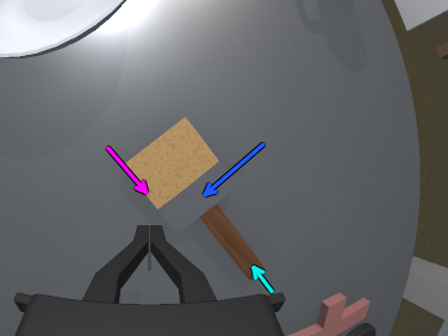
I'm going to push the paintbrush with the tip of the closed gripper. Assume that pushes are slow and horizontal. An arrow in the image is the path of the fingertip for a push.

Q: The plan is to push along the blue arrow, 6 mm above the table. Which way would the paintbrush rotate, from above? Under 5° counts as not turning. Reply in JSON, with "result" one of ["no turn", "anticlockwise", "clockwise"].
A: {"result": "no turn"}
